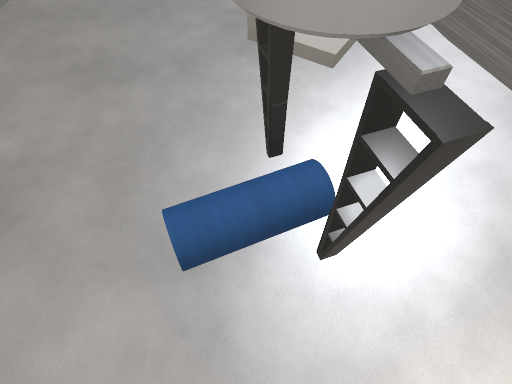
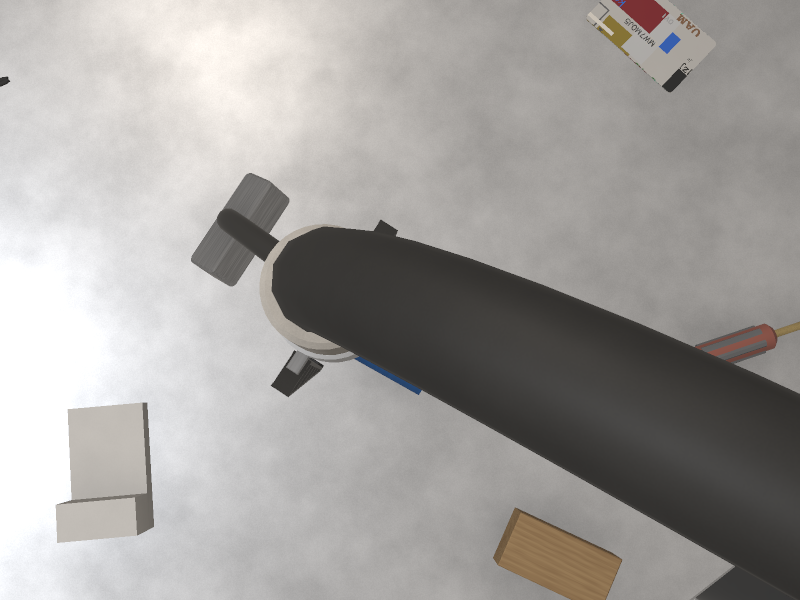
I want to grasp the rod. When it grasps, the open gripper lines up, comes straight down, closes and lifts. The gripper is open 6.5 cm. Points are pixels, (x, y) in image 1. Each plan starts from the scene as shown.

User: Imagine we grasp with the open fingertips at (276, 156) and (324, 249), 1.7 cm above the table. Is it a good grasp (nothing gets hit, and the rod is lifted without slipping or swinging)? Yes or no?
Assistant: Yes

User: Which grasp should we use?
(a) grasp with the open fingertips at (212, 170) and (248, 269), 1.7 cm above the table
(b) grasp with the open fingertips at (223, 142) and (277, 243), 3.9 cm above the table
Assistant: (a)

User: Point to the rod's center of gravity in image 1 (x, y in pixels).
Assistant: (250, 212)
